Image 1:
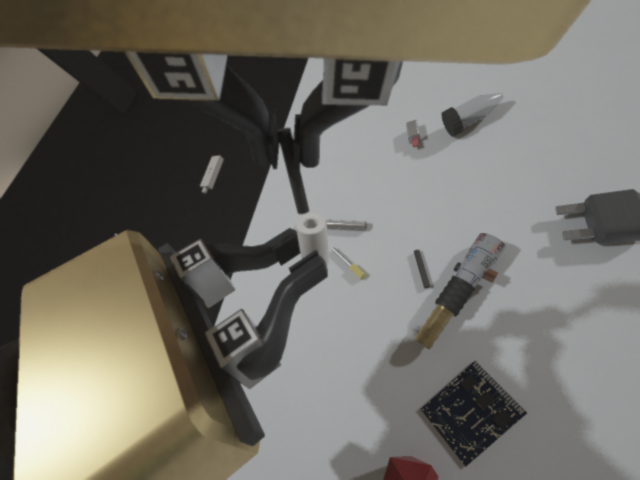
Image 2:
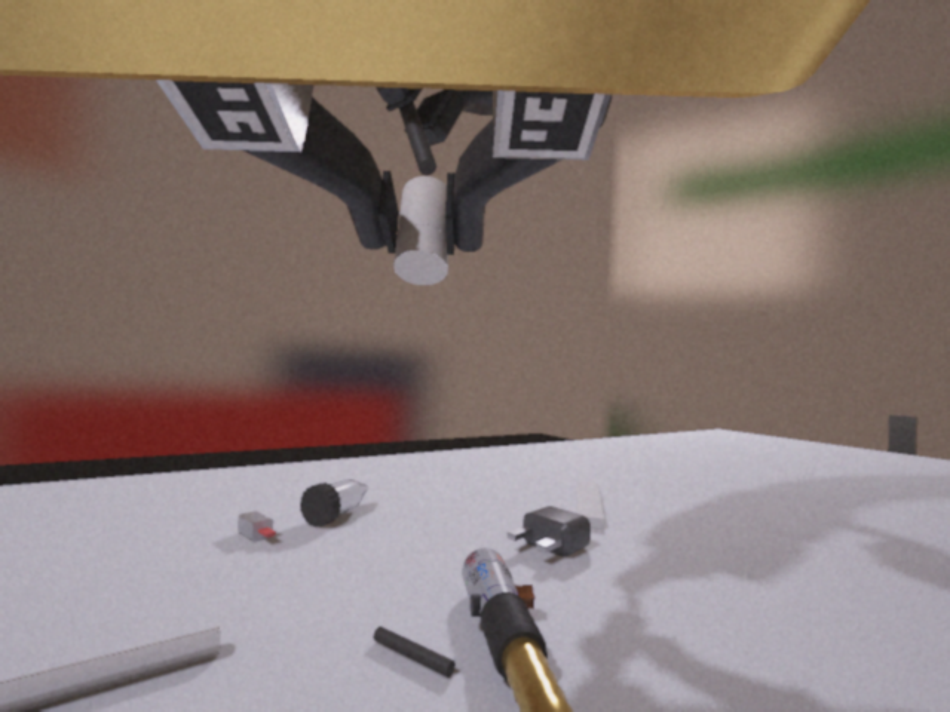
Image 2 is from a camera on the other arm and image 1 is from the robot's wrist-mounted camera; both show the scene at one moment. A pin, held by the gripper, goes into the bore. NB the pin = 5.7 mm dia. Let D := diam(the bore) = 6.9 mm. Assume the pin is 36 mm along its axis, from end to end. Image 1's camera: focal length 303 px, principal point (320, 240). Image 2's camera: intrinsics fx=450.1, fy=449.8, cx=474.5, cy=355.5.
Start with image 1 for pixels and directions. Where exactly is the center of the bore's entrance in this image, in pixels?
(311, 222)

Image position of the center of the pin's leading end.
(303, 211)

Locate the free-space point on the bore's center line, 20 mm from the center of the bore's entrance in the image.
(306, 188)

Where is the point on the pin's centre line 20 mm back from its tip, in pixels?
(293, 168)

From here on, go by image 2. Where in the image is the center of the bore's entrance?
(427, 195)

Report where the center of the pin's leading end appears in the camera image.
(427, 167)

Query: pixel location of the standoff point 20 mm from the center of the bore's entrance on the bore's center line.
(431, 151)

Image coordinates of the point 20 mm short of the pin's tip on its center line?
(414, 129)

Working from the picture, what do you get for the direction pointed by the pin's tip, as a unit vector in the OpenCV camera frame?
[0.27, 0.83, -0.49]

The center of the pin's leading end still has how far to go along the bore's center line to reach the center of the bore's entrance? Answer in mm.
9 mm

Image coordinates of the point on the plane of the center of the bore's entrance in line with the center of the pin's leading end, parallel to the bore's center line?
(425, 187)

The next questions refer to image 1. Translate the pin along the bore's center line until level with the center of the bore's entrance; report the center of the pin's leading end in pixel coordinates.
(305, 225)

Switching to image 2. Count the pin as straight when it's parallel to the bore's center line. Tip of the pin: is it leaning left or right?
Right.

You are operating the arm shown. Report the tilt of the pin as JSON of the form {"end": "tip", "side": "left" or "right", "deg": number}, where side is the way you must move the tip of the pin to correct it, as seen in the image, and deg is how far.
{"end": "tip", "side": "left", "deg": 16}

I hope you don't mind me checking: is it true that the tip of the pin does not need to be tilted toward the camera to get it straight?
Yes

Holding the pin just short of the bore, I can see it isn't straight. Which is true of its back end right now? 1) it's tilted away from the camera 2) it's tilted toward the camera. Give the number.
1

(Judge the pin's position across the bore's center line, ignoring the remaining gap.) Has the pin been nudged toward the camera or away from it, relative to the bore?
Toward it

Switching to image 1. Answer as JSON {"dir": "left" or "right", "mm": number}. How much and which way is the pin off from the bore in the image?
{"dir": "left", "mm": 3}

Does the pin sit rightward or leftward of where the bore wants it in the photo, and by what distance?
Leftward, 3 mm
